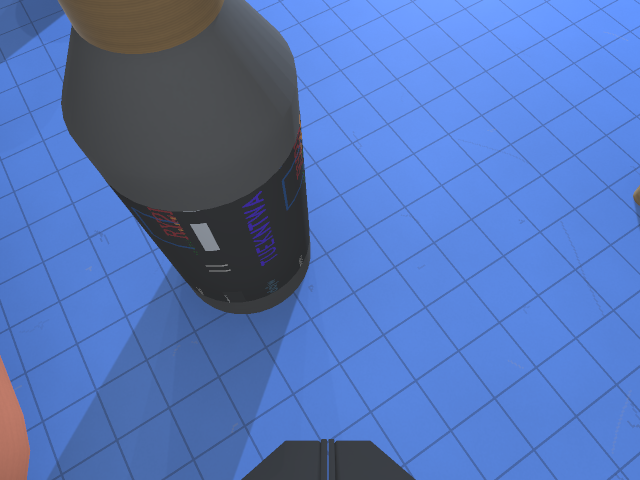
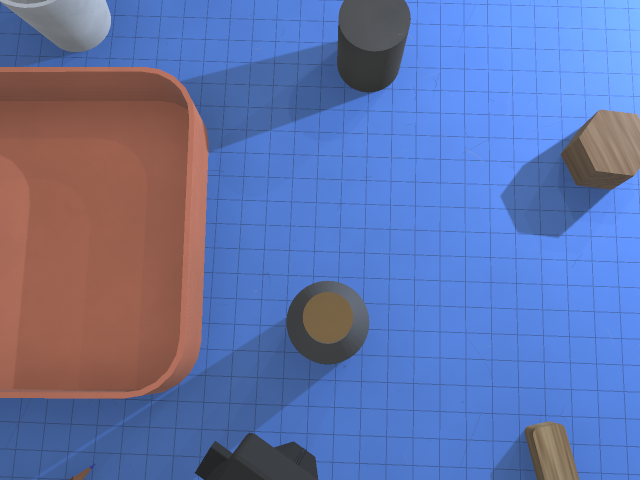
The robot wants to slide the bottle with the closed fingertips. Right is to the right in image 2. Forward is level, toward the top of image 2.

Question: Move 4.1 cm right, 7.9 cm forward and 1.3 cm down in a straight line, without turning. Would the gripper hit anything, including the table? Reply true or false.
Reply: true
